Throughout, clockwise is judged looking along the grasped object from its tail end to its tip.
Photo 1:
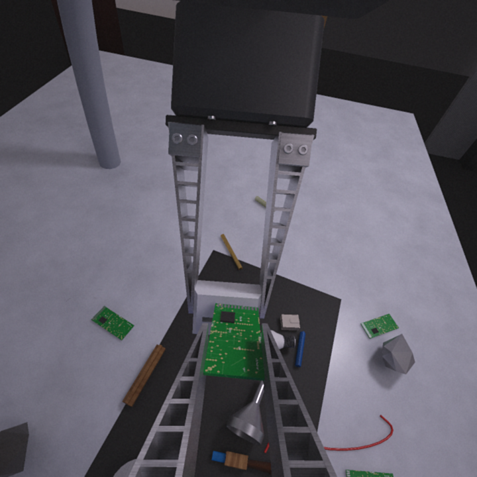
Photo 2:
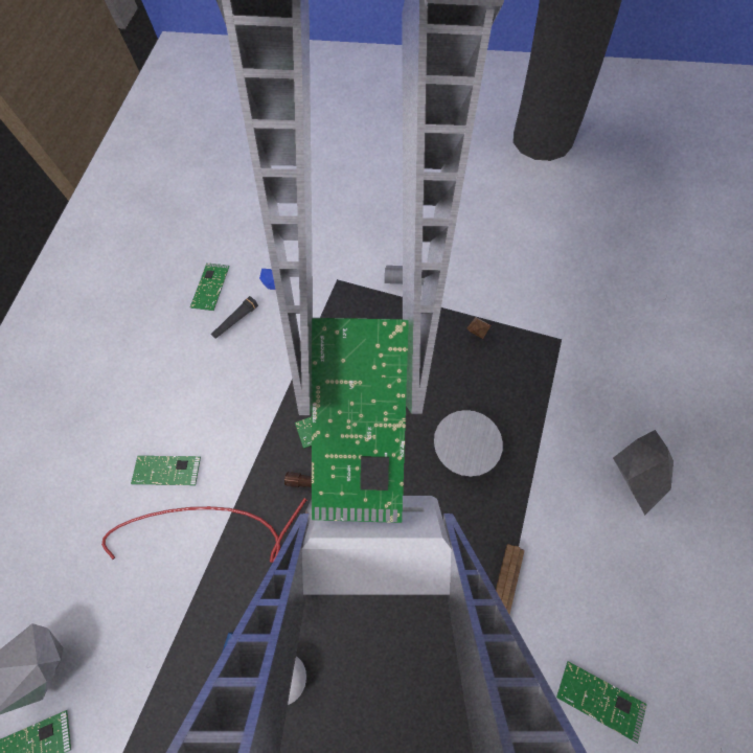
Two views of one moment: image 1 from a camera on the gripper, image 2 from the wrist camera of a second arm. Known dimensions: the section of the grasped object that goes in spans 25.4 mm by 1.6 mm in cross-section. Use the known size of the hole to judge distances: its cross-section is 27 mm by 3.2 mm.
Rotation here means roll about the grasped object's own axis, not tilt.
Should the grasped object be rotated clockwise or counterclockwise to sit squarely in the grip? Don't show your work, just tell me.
counterclockwise

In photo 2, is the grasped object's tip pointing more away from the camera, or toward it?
away
